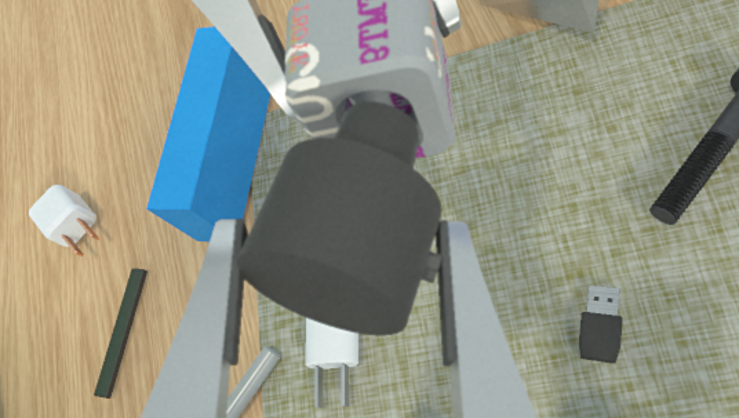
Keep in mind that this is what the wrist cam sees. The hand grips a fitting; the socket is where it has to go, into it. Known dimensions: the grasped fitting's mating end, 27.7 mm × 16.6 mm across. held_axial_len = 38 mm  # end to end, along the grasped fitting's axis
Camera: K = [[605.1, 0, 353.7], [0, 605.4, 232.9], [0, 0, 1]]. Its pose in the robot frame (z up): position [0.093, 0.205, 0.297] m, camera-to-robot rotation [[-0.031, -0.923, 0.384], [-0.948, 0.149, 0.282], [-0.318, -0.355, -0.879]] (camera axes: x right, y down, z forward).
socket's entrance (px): (380, 127)
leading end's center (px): (381, 140)
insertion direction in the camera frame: [-0.02, -0.91, 0.41]
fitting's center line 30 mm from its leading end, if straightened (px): (386, 269)

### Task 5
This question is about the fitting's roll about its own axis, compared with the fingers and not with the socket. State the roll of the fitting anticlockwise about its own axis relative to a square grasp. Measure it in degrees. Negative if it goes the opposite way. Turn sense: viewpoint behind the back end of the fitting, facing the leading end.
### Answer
0

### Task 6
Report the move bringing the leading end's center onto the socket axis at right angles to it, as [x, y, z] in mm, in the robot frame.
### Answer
[-0.3, 2.2, -8.4]

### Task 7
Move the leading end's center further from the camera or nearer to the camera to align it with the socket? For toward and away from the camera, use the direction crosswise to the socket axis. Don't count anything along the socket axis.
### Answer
further

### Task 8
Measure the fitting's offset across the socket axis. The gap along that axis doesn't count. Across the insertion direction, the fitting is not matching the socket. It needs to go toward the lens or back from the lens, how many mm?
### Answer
Back from the lens, 9 mm.

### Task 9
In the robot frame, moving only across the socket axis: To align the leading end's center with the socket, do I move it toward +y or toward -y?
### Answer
+y

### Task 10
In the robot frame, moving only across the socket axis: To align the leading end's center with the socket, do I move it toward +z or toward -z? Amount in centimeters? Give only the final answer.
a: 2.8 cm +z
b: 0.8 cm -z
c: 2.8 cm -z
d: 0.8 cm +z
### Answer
b

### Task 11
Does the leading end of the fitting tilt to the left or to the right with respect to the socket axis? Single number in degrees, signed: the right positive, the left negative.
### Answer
20

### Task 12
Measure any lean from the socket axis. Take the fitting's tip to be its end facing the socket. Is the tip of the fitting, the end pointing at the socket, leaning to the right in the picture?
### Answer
Yes

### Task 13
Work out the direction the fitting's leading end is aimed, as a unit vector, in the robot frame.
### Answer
[0.93, -0.32, -0.15]

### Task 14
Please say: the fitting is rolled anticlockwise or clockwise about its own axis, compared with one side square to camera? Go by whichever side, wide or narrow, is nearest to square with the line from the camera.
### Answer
anticlockwise

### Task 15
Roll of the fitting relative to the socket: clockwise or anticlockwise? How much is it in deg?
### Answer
clockwise, 18°

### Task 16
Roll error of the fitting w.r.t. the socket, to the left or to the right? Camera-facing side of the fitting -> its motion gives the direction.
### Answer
right
